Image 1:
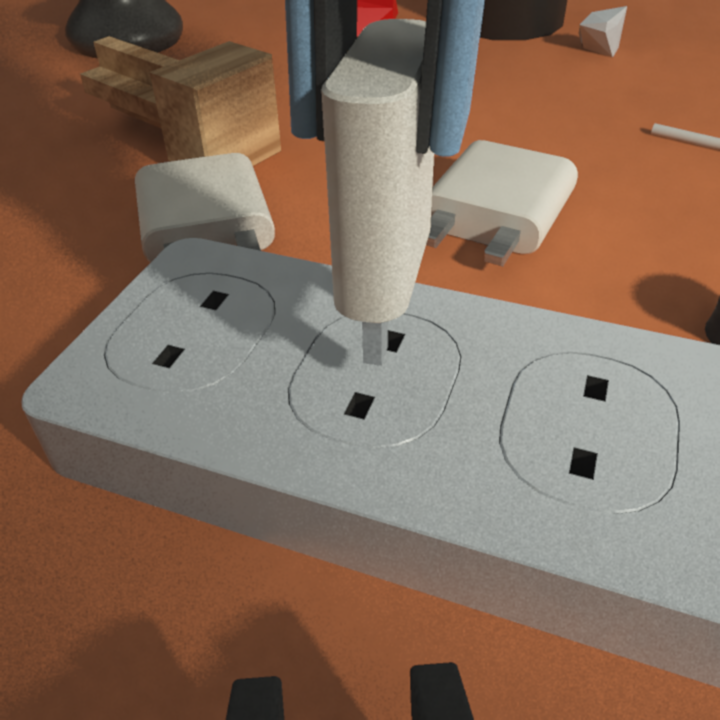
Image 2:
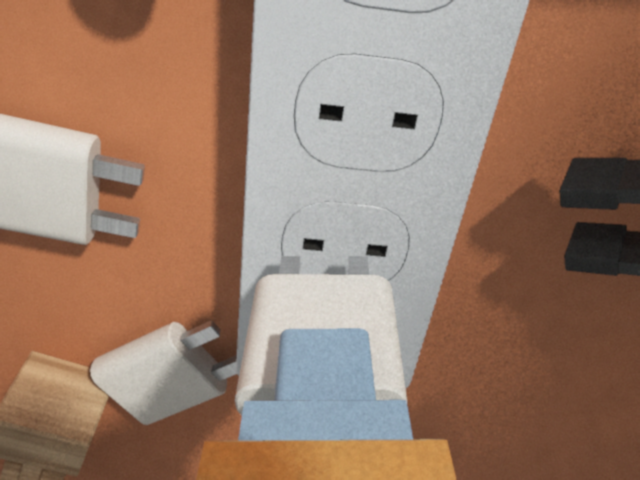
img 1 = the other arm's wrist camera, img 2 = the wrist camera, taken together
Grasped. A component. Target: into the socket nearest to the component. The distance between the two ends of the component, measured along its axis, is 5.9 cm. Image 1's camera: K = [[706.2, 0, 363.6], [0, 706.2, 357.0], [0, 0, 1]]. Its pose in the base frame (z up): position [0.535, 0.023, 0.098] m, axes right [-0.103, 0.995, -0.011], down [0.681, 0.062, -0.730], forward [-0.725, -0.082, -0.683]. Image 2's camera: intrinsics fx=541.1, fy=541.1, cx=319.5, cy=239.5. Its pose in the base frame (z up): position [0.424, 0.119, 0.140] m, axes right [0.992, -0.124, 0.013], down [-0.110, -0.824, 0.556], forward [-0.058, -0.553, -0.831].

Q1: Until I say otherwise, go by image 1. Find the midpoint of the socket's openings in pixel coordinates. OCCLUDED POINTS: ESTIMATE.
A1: (376,371)

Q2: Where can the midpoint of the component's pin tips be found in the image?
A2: (385,325)

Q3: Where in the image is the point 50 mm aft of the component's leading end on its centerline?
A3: (385,105)

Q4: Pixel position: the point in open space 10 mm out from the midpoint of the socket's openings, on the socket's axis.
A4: (376,338)

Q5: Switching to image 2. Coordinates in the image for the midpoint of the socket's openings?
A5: (345,247)

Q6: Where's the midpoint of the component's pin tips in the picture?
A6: (324,260)

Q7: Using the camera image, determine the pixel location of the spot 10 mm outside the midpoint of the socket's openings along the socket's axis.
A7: (346,265)

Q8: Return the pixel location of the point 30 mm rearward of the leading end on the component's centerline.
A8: (322,323)

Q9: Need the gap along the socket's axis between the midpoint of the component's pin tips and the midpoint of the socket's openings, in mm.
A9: 8 mm

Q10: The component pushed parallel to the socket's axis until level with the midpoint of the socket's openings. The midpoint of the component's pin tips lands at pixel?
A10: (324,246)

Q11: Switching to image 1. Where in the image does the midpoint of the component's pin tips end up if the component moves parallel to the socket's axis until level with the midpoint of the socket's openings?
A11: (385,350)

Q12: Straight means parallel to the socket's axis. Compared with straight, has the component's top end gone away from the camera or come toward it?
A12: Away

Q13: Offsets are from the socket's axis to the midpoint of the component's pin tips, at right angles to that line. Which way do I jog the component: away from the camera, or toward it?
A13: toward

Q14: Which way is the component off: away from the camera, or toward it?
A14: away

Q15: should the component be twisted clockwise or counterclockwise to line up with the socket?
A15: clockwise

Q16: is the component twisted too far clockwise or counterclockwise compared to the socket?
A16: counterclockwise

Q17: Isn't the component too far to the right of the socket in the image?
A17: Yes

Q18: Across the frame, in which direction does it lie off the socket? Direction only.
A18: right
